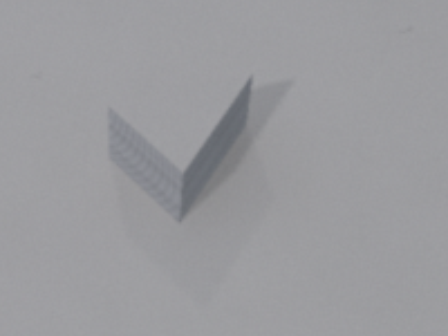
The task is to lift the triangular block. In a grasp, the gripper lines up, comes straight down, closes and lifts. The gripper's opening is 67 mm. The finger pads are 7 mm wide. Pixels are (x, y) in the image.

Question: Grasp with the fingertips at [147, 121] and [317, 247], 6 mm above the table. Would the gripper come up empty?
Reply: No
